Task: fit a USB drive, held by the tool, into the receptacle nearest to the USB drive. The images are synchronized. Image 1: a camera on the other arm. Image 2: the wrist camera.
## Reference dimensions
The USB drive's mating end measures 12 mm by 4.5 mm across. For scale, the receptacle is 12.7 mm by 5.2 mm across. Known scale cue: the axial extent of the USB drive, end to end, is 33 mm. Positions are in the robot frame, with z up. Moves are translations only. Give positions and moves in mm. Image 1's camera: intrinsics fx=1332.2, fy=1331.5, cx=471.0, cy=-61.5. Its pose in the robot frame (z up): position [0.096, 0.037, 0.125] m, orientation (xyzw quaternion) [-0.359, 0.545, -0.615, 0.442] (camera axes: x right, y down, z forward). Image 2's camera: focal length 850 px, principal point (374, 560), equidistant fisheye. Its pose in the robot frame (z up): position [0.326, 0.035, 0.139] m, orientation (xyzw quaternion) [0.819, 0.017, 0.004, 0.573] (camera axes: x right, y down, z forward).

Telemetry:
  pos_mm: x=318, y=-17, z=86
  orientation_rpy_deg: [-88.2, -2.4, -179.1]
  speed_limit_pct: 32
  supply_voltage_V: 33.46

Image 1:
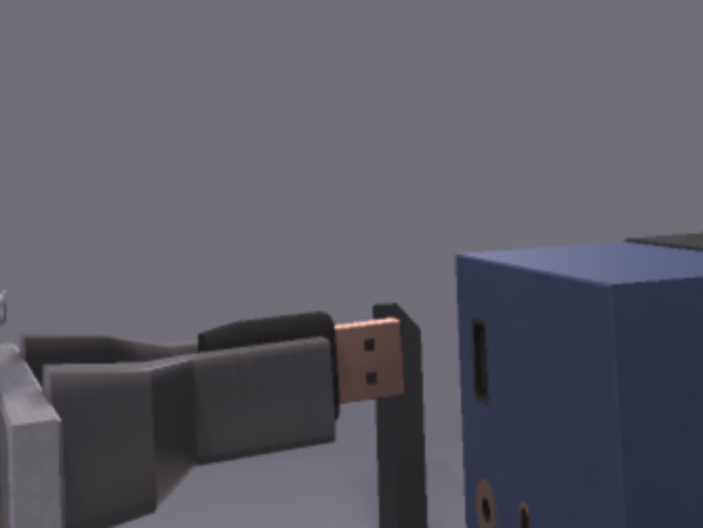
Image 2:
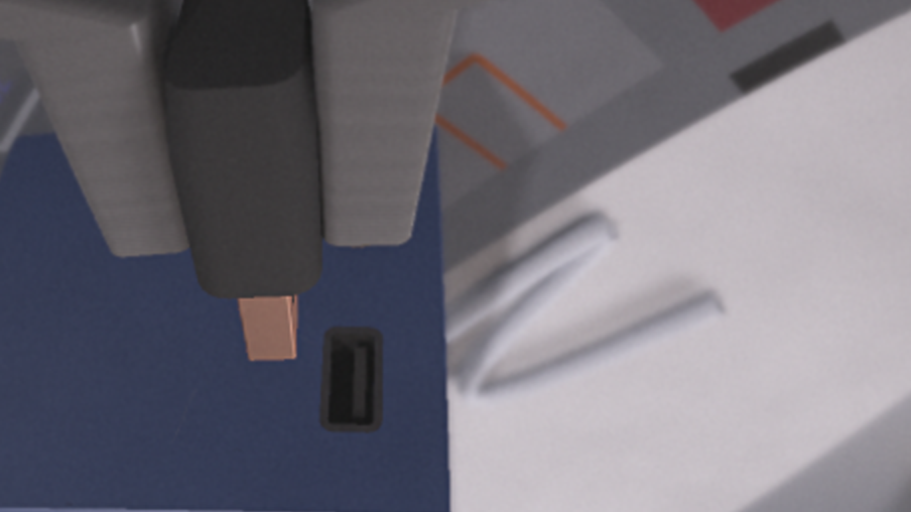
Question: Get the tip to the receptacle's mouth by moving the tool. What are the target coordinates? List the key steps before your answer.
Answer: Now at x=318, y=-17, z=86
Move by x=8, y=-17, z=-3
x: 318 + 8 = 326
y: -17 - 17 = -34
z: 86 - 3 = 83
So: x=326, y=-34, z=83

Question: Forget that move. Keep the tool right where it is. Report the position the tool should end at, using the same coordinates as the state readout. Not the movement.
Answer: x=318, y=-17, z=86
